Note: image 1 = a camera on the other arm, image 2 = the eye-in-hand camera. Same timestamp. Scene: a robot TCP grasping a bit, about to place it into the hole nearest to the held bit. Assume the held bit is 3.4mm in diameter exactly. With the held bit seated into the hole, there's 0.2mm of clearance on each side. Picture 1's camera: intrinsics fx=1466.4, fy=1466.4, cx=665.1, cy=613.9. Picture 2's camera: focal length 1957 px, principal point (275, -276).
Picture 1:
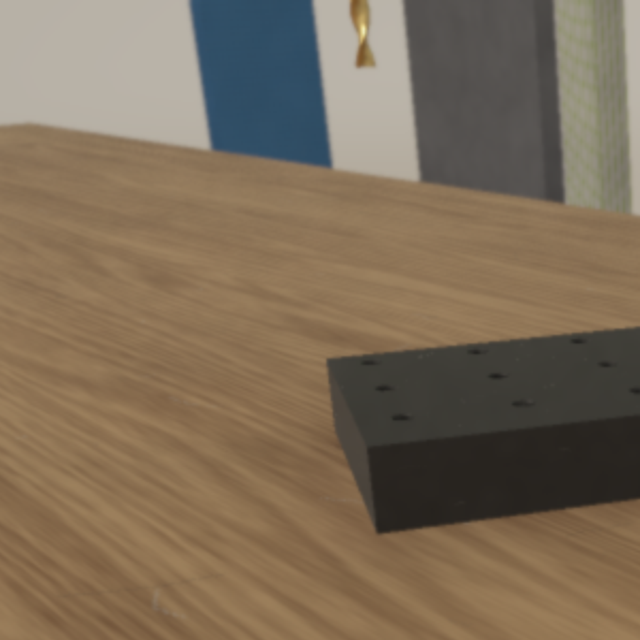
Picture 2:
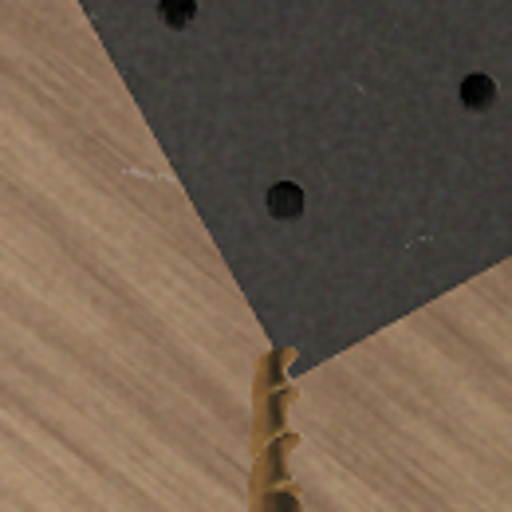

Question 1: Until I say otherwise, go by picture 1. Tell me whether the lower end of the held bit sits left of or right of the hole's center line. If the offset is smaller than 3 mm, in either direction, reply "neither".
neither
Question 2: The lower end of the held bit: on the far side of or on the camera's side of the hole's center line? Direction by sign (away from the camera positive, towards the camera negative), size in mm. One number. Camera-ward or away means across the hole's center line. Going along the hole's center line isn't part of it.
3.2
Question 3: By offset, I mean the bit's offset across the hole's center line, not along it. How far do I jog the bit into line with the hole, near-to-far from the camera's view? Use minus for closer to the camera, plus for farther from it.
-3.2 mm
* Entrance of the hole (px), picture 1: (402, 417)
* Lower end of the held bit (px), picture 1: (366, 67)
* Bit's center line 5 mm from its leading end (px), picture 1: (362, 35)
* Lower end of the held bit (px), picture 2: (275, 359)
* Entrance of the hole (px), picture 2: (286, 200)
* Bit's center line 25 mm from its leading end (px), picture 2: (275, 495)
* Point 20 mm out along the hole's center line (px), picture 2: (287, 252)
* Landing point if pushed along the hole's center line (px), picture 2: (275, 171)
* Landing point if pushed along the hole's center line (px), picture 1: (402, 412)
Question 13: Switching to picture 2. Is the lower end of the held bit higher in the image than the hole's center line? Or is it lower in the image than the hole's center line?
Higher
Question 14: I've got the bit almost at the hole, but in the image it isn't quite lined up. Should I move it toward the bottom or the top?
bottom
